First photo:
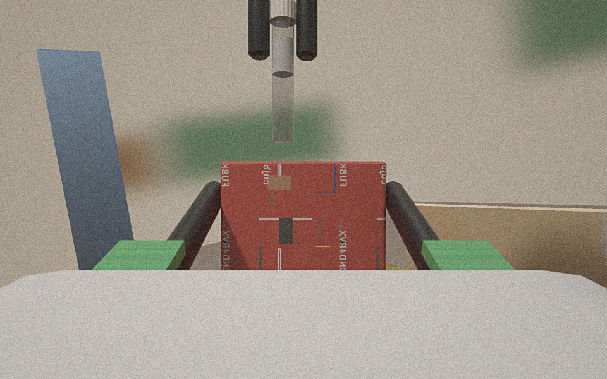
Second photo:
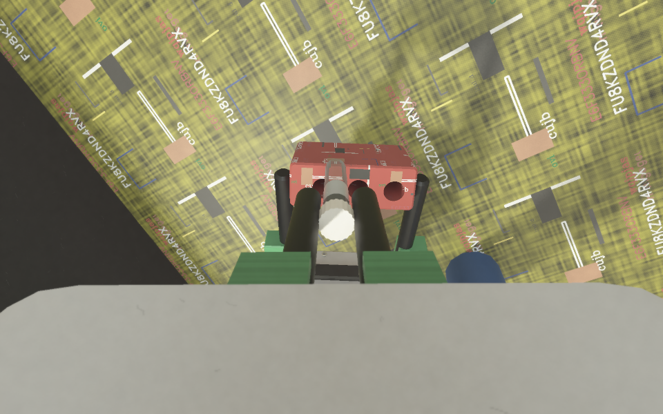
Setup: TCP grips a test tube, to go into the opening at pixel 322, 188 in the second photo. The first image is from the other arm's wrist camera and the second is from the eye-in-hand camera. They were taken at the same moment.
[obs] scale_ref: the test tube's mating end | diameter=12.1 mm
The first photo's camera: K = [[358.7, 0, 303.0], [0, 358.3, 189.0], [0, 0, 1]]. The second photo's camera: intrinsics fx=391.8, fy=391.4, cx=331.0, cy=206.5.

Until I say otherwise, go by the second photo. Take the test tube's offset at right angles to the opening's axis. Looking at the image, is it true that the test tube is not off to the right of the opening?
No
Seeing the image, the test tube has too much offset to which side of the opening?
The right
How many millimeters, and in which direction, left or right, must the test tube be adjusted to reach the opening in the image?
7.4 mm, left
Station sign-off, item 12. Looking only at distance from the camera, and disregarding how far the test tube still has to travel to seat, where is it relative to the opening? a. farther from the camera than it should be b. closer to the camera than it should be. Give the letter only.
b
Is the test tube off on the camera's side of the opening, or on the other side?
the camera's side
